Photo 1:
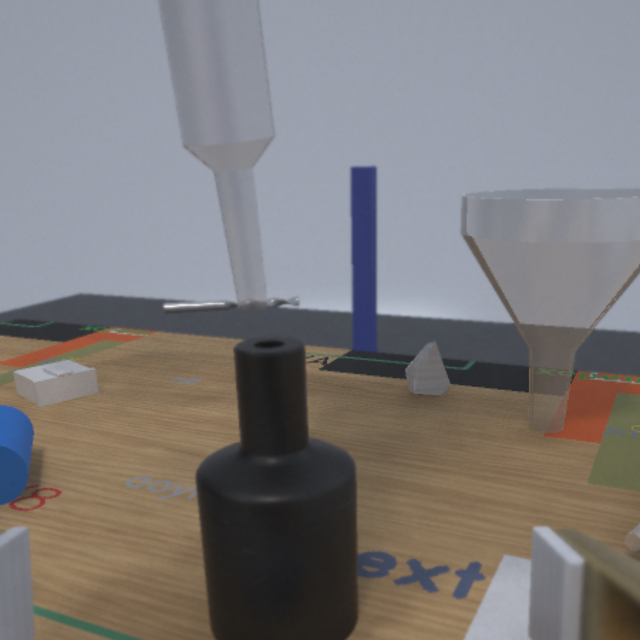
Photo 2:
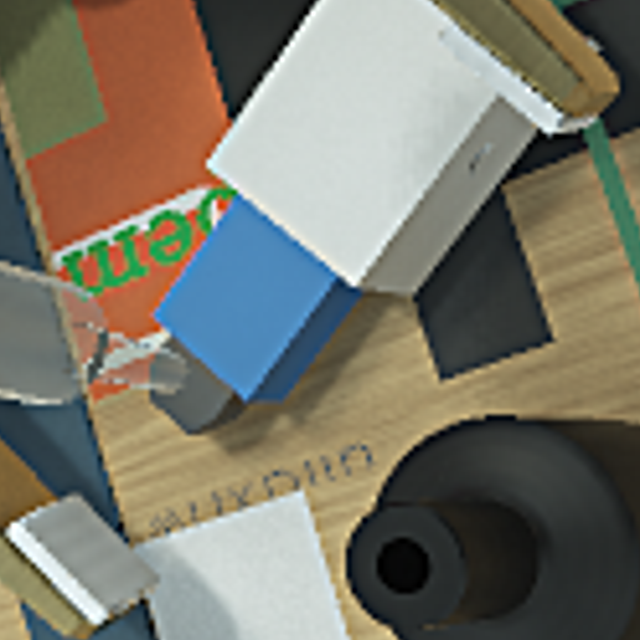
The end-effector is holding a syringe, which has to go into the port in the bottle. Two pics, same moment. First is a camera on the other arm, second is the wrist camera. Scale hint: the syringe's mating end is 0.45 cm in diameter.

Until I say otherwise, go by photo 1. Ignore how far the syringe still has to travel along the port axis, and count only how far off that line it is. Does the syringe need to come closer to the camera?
No.

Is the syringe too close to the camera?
Yes.

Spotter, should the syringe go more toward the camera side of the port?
No

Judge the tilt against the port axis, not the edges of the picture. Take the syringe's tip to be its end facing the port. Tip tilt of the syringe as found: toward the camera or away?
As found, the tip is tilted 3° away from the camera.

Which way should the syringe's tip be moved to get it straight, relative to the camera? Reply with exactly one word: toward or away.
toward

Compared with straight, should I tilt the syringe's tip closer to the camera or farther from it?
Closer to the camera.

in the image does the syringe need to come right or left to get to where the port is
right

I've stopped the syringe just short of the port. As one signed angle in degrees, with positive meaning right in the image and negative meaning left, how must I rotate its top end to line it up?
5°

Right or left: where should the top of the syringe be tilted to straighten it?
right
